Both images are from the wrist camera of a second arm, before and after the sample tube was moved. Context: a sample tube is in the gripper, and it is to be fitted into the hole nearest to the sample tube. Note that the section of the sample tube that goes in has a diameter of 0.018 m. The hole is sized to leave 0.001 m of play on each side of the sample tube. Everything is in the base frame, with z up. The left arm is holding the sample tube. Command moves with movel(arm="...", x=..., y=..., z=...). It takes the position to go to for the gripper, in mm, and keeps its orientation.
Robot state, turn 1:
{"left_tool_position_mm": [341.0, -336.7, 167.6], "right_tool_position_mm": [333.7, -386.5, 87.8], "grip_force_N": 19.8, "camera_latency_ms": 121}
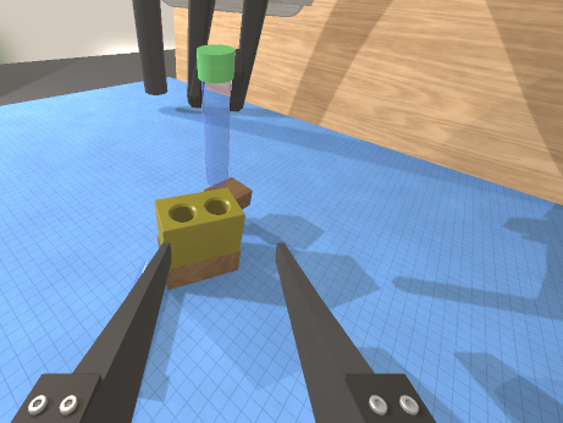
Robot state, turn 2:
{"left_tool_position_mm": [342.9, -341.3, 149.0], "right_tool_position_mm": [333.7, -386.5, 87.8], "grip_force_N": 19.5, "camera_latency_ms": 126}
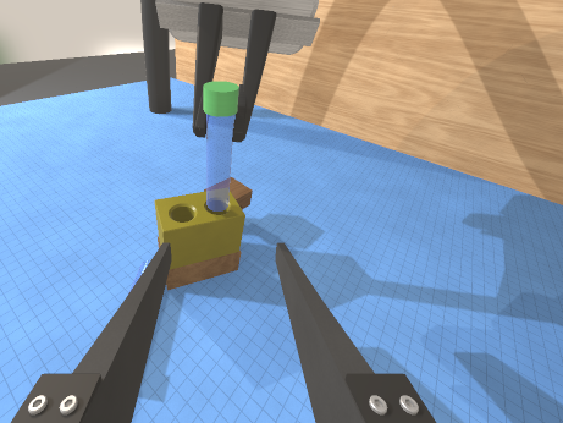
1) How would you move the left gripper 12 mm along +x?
movel(arm="left", x=354.9, y=-341.3, z=149.0)
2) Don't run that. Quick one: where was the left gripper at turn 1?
[341.0, -336.7, 167.6]
